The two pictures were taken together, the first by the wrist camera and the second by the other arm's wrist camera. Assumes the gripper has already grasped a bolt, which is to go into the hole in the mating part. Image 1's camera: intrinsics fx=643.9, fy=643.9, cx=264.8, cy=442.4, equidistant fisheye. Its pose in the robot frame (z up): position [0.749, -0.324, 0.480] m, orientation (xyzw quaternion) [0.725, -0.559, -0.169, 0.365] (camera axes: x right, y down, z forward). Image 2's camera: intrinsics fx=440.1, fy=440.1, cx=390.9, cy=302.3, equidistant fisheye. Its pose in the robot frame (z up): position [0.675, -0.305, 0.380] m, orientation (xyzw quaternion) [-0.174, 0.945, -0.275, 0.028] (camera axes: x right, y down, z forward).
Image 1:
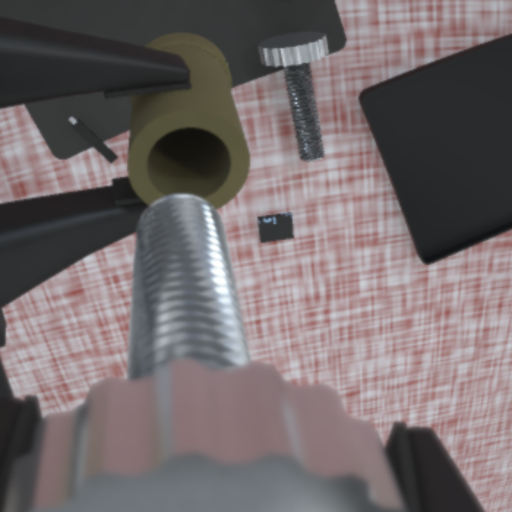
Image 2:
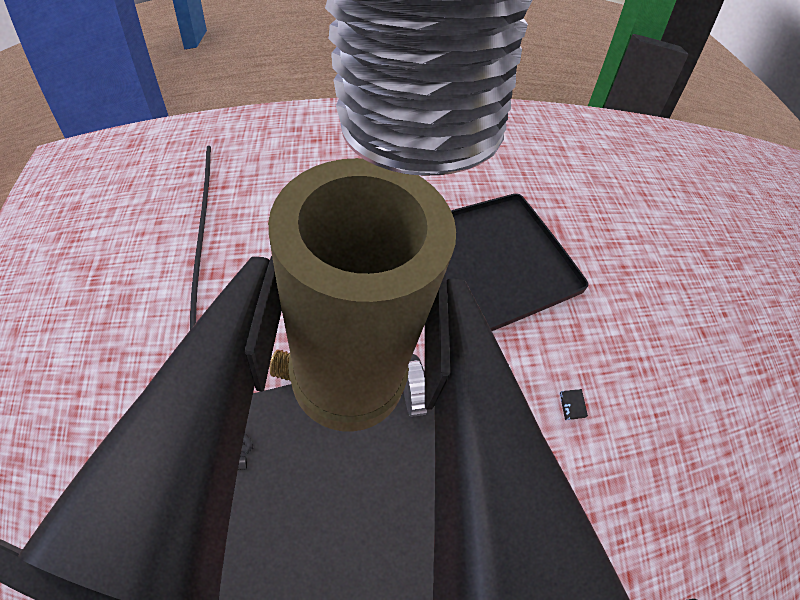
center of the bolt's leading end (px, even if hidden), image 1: (180, 231)
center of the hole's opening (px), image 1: (189, 165)
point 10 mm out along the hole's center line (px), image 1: (191, 183)
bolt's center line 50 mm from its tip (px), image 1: (188, 363)
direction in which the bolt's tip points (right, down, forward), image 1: [-0.14, -0.69, 0.71]
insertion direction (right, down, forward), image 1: [-0.14, -0.77, 0.62]
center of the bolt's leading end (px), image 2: (422, 125)
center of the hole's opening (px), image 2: (363, 220)
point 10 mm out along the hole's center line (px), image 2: (368, 174)
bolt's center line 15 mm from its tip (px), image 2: (428, 8)
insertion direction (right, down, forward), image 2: [-0.12, 0.51, 0.85]
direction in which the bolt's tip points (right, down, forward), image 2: [0.01, 0.51, 0.86]
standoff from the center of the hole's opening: 22 mm
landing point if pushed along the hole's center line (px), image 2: (397, 240)
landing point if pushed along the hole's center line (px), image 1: (176, 185)
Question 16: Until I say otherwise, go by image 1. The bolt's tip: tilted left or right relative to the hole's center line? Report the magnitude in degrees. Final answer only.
0°
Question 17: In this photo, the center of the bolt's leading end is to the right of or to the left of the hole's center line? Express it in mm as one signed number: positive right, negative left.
-4
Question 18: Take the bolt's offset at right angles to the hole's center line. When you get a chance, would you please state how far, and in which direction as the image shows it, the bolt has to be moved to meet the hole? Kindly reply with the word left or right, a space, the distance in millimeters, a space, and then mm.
right 4 mm
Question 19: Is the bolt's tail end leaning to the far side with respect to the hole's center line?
no
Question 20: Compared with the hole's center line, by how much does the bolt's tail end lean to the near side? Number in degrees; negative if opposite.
7
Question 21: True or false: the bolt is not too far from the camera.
False
